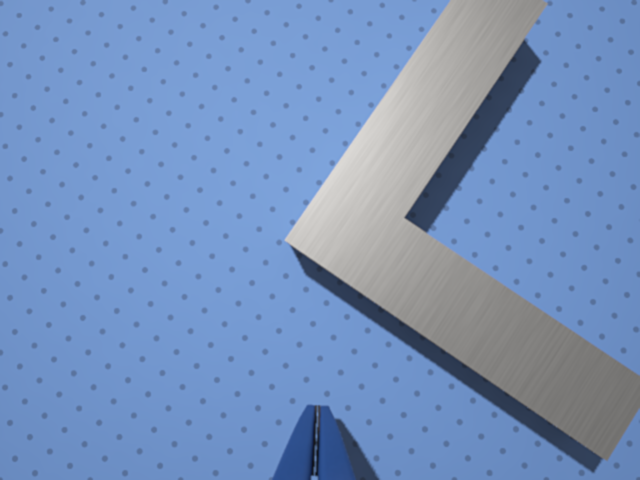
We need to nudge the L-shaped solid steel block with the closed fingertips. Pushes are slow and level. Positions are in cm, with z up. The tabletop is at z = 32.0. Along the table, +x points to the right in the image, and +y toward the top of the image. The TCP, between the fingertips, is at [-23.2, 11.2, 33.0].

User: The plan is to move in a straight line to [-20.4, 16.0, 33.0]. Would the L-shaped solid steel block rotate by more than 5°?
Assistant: No
